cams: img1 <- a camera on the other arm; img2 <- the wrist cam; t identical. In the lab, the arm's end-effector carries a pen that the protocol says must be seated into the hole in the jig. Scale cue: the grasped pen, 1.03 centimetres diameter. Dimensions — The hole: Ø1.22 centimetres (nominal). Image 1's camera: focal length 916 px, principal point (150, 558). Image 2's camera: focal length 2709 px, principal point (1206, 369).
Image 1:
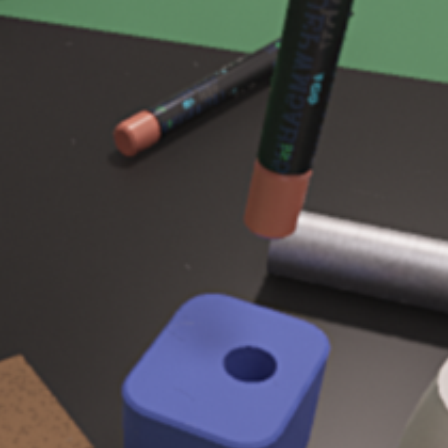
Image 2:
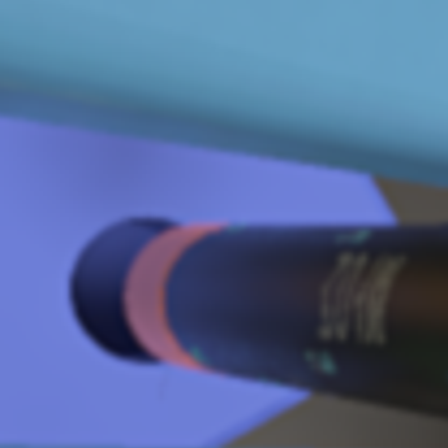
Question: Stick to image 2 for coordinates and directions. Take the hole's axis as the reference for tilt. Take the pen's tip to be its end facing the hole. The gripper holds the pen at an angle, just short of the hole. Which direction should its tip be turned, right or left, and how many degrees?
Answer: Right, 6 degrees
